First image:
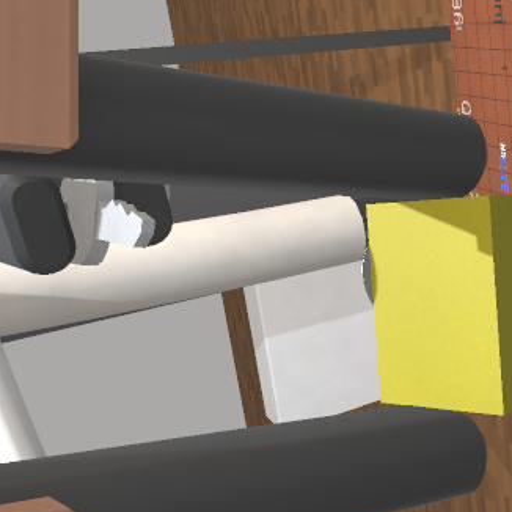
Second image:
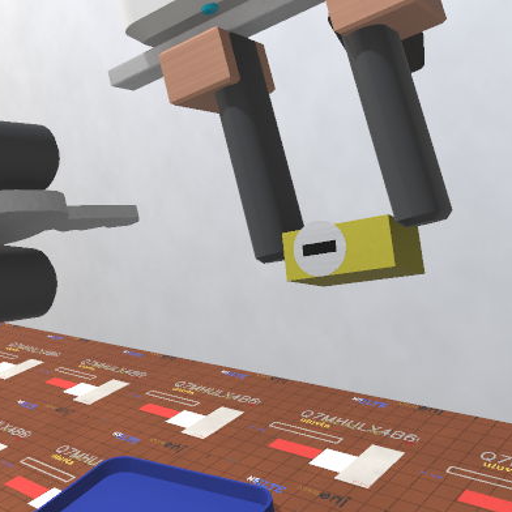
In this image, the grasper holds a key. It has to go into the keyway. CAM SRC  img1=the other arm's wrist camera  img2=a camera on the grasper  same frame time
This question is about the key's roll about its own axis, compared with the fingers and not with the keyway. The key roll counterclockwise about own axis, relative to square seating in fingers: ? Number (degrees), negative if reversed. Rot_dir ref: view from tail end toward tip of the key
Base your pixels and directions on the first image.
20

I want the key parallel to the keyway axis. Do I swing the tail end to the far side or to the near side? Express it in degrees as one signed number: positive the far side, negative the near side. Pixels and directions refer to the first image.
-8

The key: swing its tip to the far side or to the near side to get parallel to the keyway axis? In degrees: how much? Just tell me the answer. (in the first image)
far side, 8°

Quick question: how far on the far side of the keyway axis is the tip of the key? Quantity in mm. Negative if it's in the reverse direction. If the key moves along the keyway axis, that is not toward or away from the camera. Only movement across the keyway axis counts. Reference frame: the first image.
-0.8

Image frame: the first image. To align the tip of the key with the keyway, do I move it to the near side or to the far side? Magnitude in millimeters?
far side, 0.8 mm

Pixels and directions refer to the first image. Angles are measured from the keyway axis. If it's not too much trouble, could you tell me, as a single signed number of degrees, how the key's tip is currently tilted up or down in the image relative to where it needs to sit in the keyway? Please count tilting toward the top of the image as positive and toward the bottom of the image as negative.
-7°

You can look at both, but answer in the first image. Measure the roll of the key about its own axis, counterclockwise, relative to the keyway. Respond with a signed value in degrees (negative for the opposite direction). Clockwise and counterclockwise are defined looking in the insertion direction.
7

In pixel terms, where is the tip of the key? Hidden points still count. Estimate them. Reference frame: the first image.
[148, 226]

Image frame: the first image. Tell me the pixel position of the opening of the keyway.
[399, 270]

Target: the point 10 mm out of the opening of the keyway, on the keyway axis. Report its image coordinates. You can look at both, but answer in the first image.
[354, 271]

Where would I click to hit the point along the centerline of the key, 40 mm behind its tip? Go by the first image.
[72, 212]

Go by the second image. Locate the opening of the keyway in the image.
[319, 248]

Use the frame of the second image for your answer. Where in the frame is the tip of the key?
[132, 217]

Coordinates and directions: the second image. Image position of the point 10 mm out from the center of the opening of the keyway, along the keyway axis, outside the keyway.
[302, 244]

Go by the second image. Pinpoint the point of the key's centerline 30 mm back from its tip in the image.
[8, 220]

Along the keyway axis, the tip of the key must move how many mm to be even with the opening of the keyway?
66.6 mm

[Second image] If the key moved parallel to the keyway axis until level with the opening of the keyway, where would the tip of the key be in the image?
[287, 251]

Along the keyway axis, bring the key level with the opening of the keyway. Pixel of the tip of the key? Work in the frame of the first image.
[393, 210]
